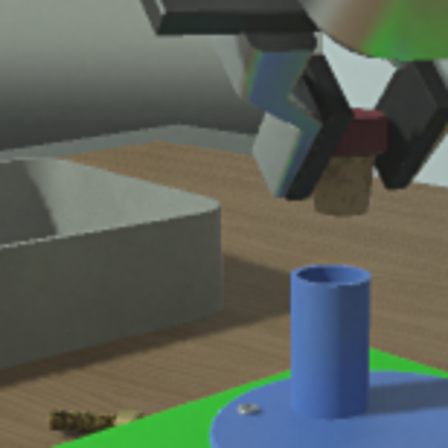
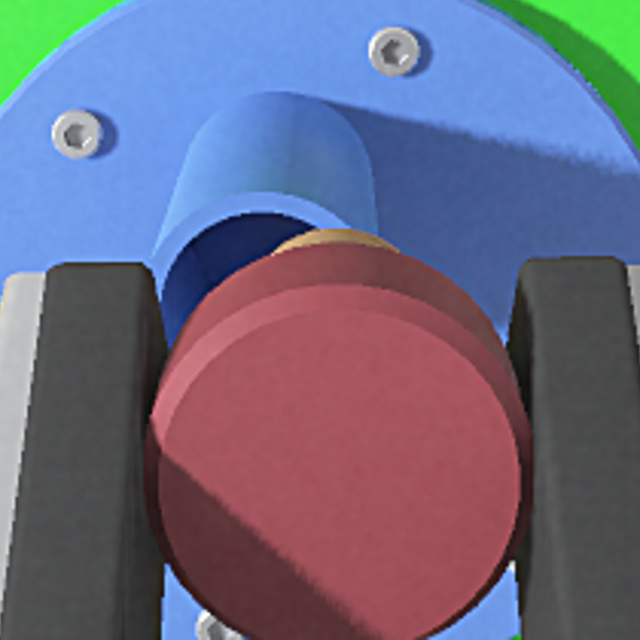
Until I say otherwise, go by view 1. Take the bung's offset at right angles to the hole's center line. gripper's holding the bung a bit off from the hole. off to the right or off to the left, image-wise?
to the right
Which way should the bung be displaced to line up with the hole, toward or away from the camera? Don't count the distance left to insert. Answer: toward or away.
toward
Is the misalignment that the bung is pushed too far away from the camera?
Yes
